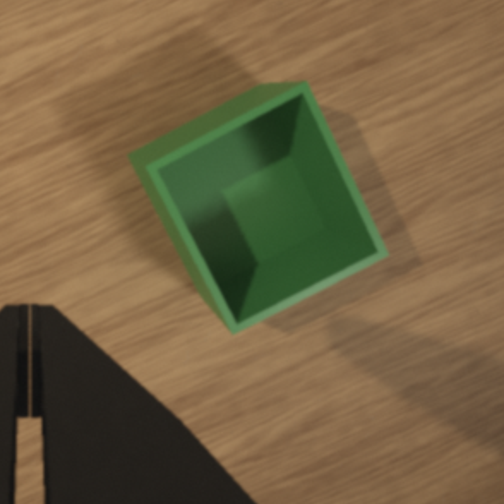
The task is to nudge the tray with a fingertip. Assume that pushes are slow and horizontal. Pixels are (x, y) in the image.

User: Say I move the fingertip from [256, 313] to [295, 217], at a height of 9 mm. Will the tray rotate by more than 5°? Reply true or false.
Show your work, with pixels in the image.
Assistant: In the image, it goes mostly up.
The center of mass is at [243, 199]. Projected to the push's height, it's at [236, 195].
The push's line passes right of the center of mass.
Pushing up, right of the center of mass, turns it counterclockwise.
Answer: true
